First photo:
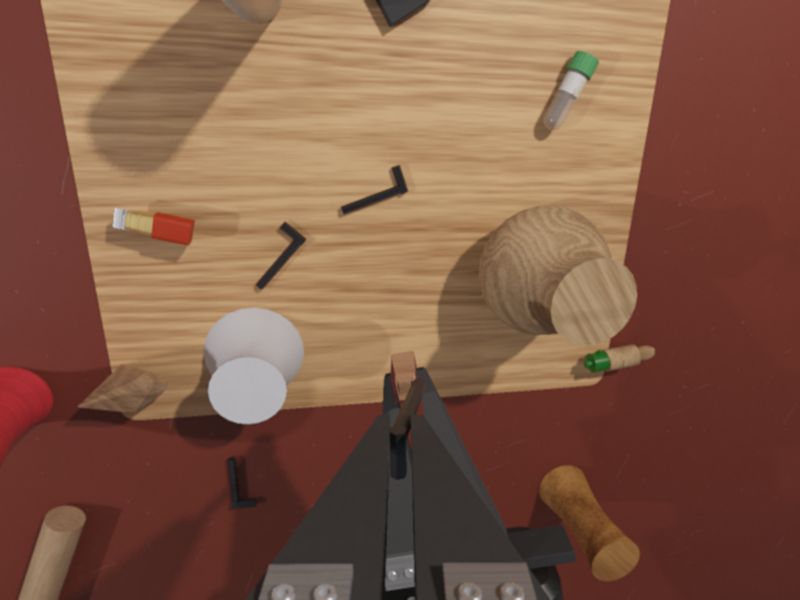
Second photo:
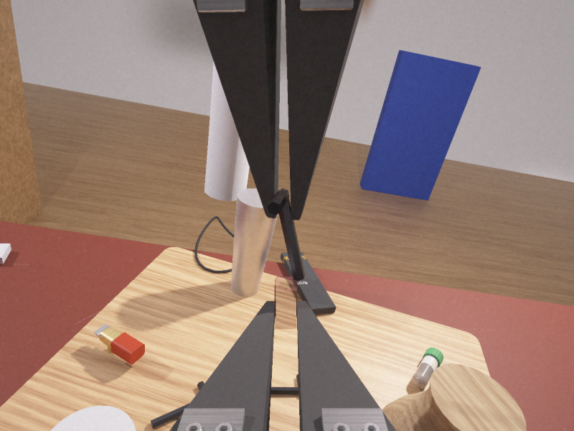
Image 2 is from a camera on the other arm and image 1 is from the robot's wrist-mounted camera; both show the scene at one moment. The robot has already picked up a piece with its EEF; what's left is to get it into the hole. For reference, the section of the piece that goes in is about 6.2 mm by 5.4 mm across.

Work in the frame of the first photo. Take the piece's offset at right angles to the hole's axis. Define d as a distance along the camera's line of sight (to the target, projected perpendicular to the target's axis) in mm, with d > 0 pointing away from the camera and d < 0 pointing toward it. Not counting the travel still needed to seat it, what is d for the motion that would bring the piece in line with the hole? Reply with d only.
3.6
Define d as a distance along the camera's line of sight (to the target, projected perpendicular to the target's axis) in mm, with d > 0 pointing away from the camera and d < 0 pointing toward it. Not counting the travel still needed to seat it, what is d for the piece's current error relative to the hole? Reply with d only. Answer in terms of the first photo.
-3.6
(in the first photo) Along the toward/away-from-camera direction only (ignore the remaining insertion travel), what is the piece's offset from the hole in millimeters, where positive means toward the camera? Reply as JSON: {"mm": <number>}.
{"mm": 3.6}
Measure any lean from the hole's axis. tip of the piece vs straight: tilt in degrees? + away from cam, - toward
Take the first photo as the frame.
+5°
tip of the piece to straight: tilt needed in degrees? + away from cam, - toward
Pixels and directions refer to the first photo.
-5°
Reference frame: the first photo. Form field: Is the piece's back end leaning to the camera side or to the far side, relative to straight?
The back end leans 5° to the camera side.
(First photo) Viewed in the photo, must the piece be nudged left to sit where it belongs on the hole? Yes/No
Yes
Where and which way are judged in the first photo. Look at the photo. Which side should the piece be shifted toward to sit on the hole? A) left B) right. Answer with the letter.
A
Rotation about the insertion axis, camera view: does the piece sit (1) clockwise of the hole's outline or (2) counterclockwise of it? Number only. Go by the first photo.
1
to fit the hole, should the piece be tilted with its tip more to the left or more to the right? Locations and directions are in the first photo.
left
